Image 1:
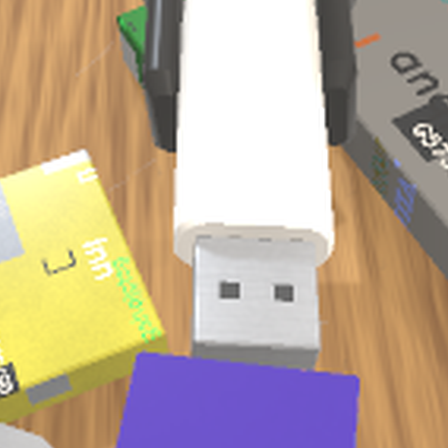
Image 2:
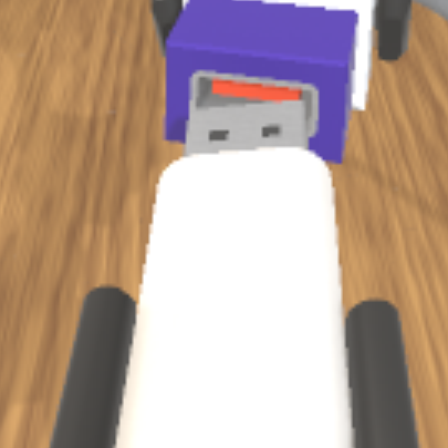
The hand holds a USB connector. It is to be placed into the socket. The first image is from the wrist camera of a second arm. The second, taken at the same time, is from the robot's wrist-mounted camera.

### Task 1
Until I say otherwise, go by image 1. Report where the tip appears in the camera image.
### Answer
[255, 356]
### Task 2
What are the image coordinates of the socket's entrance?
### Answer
[250, 392]
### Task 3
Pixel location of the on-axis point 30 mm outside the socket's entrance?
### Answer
[288, 138]
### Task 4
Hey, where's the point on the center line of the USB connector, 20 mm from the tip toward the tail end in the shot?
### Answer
[252, 185]
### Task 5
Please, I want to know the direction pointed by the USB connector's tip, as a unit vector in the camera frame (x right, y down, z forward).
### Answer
[-0.02, 0.76, -0.65]
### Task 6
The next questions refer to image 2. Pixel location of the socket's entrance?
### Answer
[253, 104]
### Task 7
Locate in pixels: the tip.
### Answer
[248, 122]
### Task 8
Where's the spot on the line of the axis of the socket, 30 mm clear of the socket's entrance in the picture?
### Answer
[192, 286]
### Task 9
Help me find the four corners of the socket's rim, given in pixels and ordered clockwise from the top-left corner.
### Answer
[197, 76], [312, 90], [310, 132], [196, 117]
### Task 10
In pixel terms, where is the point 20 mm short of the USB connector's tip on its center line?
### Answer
[243, 245]
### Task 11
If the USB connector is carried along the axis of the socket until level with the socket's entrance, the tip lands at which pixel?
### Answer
[254, 104]
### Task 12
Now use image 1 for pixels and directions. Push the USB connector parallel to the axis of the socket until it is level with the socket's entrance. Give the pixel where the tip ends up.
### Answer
[249, 392]
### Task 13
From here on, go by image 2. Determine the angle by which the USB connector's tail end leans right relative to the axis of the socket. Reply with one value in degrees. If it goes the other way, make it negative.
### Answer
+9
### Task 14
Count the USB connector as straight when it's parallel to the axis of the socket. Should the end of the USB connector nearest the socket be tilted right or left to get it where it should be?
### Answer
right
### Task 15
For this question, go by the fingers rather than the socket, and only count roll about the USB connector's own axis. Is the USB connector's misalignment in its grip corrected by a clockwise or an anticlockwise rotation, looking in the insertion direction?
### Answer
Clockwise
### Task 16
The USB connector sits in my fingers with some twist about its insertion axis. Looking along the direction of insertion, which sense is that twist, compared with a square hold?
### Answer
Counterclockwise
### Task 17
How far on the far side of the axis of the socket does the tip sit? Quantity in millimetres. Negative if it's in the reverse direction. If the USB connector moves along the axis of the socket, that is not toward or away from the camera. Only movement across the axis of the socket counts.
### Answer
0.0
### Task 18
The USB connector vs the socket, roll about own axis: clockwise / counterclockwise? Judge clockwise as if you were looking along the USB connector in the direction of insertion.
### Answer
counterclockwise
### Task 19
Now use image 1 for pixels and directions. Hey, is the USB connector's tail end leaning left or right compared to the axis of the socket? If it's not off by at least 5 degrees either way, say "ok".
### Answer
left
